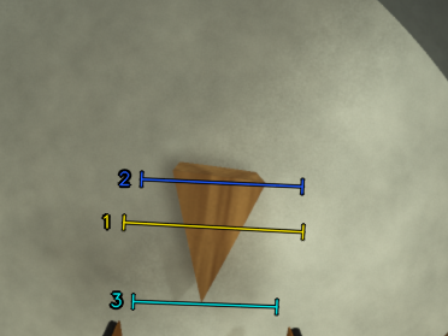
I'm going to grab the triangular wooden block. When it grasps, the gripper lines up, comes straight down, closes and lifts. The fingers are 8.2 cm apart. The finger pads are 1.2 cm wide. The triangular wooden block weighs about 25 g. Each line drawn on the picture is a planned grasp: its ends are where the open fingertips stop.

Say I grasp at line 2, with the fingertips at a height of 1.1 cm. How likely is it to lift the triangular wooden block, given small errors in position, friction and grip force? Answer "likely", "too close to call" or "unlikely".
likely
